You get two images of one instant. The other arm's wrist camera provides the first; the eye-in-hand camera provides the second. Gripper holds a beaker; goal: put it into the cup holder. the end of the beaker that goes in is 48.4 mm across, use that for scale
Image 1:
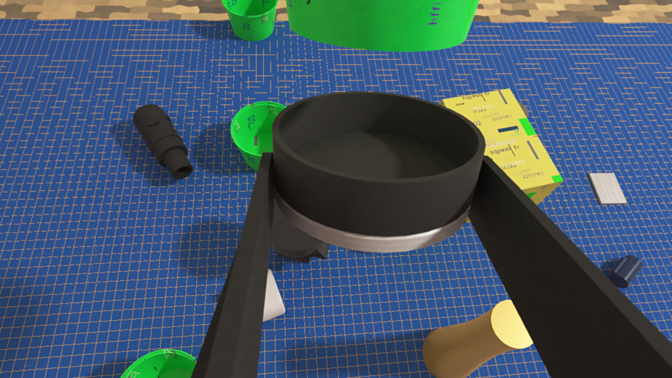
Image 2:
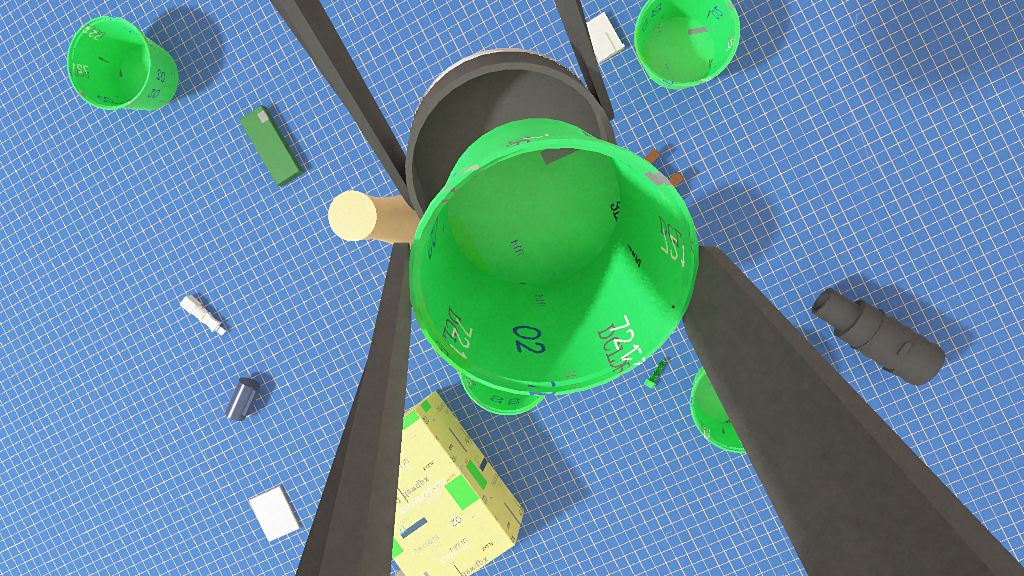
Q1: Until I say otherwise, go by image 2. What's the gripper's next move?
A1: It's lined up and straight, so slide it straight in.

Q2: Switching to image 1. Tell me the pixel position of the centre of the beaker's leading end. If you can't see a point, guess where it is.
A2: (376, 28)

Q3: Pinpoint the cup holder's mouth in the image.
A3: (377, 127)

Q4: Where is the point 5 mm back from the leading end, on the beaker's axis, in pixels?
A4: (378, 8)

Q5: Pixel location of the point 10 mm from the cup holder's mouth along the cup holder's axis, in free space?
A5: (380, 97)

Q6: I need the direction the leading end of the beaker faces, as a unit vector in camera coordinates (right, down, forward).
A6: [-0.05, 0.84, 0.54]

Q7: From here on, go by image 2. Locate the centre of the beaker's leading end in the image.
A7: (534, 207)

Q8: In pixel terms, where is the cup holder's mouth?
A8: (513, 173)

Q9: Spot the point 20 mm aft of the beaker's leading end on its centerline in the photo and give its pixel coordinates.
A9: (543, 239)

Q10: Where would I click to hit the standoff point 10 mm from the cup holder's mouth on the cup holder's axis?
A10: (516, 184)

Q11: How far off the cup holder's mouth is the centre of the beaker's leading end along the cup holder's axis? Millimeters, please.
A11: 29.9 mm

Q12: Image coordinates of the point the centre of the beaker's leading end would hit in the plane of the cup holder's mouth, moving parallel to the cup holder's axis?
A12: (522, 169)

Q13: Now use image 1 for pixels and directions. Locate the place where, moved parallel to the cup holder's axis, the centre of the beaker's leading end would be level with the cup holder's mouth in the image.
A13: (367, 126)

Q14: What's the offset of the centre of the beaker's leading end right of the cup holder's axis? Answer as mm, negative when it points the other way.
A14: -3.1

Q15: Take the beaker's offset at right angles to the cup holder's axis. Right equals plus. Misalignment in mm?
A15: -3.1 mm
